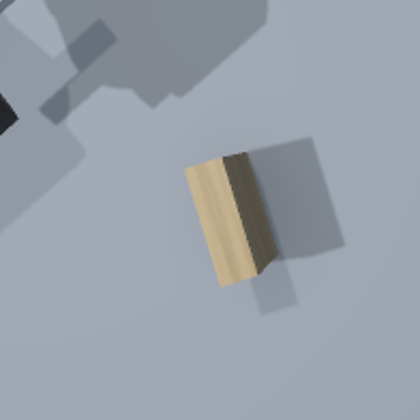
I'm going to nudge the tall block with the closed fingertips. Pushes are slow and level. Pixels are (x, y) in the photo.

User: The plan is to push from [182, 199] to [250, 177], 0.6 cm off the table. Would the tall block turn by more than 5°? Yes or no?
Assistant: Yes

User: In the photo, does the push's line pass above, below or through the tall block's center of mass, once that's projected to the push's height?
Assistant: Above it

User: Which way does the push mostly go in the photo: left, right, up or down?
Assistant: right
